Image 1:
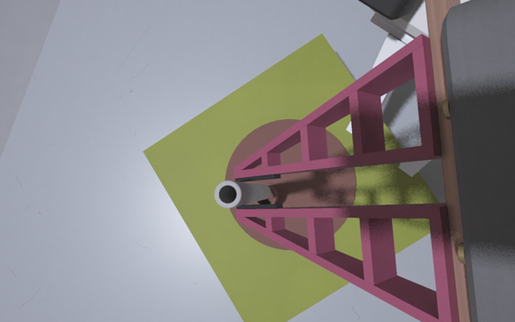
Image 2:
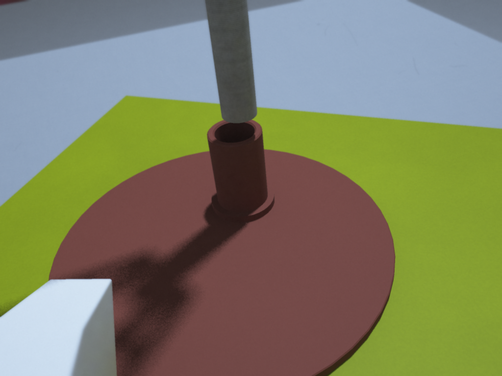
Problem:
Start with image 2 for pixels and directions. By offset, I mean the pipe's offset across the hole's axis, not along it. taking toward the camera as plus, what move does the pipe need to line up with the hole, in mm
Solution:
-2.9 mm

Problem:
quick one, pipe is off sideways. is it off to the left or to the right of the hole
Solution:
to the right

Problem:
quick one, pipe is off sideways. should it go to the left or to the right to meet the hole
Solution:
to the left

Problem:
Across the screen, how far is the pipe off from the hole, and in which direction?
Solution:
1.9 mm to the right
